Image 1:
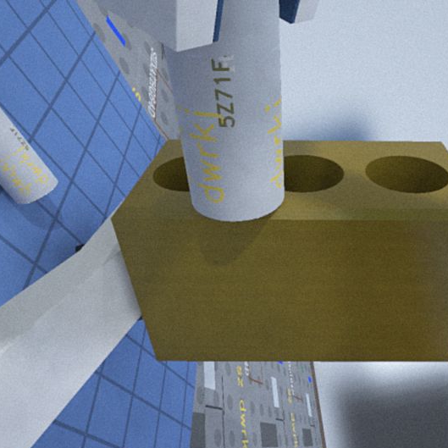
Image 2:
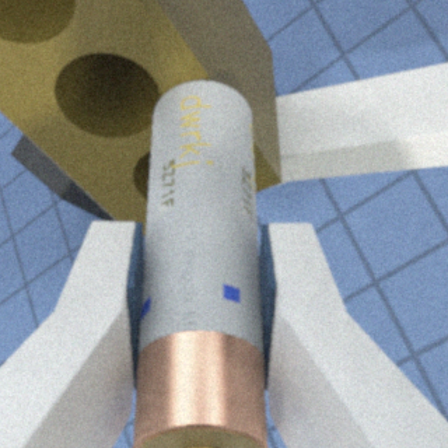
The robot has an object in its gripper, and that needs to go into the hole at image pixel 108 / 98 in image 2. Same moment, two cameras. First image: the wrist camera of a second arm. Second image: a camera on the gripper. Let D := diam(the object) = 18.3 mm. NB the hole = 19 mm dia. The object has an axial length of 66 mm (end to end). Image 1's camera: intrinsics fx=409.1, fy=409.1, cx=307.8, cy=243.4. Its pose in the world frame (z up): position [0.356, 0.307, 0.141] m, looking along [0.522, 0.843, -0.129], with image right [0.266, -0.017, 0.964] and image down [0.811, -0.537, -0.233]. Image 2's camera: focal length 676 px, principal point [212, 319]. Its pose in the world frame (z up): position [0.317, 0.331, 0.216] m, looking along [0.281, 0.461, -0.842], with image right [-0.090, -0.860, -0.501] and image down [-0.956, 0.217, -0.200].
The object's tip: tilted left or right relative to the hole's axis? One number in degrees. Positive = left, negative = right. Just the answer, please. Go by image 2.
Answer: 0.0
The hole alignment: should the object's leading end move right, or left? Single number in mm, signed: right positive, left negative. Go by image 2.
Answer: -17.4
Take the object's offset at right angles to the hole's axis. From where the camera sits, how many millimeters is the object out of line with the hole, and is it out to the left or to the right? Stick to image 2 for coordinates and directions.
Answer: 17.4 mm, to the right
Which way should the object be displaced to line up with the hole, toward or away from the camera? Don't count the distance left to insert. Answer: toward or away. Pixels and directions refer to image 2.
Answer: toward
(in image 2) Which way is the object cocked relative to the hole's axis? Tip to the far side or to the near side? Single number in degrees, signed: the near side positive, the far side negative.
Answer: 0.0
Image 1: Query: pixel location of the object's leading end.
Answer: [238, 198]
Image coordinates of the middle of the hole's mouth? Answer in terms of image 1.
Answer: [302, 172]
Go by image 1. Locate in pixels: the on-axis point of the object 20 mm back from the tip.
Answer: [228, 97]
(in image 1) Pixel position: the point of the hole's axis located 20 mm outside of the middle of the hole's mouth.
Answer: [302, 80]
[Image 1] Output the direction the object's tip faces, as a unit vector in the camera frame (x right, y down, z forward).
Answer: [-0.01, 0.81, 0.59]
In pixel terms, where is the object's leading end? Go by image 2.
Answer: [202, 120]
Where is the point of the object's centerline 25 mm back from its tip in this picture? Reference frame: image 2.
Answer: [202, 224]
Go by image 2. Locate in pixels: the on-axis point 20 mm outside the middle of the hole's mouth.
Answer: [98, 180]
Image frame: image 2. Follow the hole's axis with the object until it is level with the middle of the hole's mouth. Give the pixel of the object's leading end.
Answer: [202, 119]
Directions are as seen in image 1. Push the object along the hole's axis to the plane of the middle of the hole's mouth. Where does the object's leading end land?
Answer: [238, 198]
